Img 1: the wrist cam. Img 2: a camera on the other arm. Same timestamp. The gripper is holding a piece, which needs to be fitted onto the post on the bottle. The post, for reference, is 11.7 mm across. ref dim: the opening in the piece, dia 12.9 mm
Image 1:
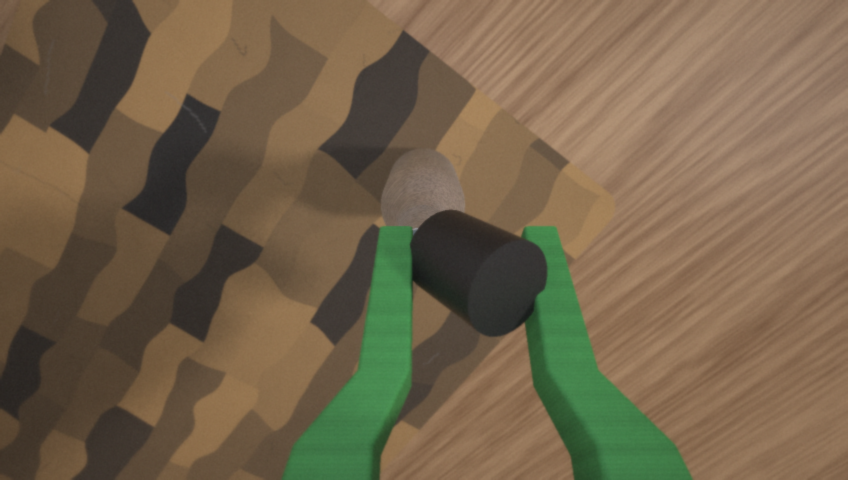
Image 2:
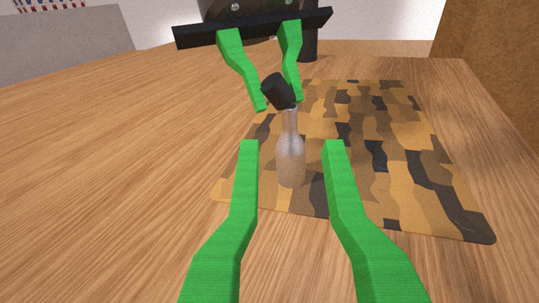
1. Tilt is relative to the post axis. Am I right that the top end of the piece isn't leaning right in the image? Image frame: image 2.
Yes
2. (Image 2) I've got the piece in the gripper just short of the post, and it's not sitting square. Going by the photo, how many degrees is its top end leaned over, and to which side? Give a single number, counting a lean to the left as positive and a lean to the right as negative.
29°
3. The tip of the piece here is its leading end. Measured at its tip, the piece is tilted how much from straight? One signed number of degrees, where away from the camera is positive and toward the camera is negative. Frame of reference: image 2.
+13°
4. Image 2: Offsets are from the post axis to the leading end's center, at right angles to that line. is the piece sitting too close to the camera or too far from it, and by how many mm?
too close to the camera, 4 mm
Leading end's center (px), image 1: [443, 251]
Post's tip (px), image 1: [422, 254]
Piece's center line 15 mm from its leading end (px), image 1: [494, 281]
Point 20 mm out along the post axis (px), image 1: [422, 300]
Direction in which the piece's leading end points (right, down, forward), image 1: [-0.53, -0.31, 0.79]
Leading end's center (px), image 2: [285, 101]
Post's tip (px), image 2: [289, 106]
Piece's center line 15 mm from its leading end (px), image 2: [273, 85]
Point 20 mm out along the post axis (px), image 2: [288, 78]
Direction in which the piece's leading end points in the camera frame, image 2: [0.56, 0.57, 0.60]
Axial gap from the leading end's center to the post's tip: 5 mm
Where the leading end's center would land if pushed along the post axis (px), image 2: [285, 108]
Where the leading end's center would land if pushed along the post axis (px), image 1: [442, 241]
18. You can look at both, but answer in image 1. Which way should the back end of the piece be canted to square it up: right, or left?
It should be canted left.
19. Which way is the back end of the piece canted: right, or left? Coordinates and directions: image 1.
It's canted right.
